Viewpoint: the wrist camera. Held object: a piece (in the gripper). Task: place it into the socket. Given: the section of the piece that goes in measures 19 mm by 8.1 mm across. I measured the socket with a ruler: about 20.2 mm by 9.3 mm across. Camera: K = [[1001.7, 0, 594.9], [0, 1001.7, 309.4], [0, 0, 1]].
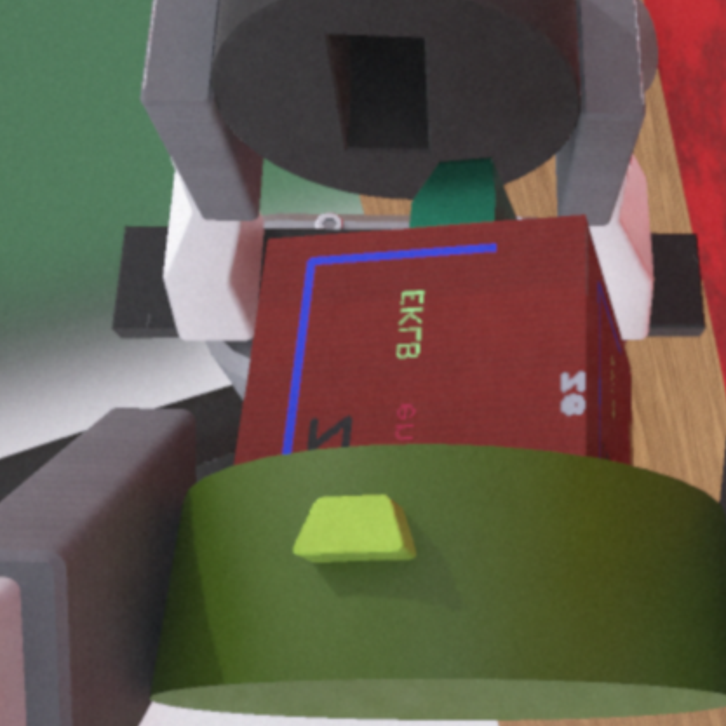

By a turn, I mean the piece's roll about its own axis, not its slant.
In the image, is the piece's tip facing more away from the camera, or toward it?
Away

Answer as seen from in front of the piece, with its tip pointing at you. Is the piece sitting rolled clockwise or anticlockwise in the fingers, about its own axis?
Clockwise
